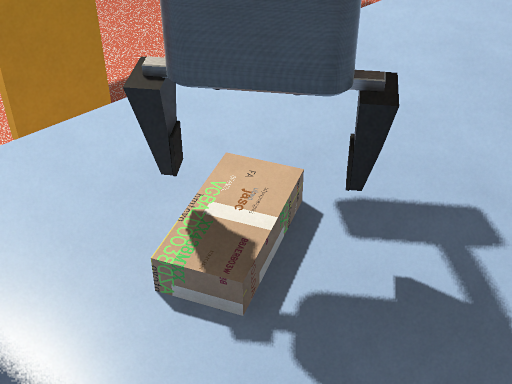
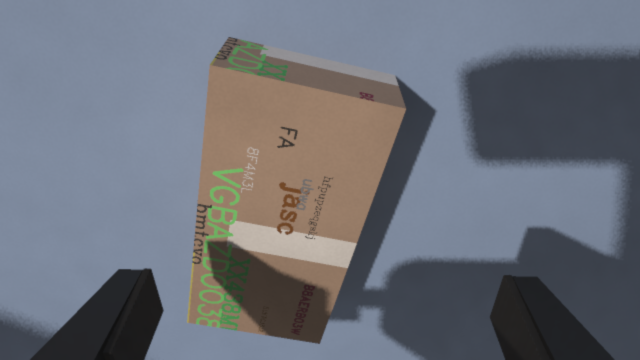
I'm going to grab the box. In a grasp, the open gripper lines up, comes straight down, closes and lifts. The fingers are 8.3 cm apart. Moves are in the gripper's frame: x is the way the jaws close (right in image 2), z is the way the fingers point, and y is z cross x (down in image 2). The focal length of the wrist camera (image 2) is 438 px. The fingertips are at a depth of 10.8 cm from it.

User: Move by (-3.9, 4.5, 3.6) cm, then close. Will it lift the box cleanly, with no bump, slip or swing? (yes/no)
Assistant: no
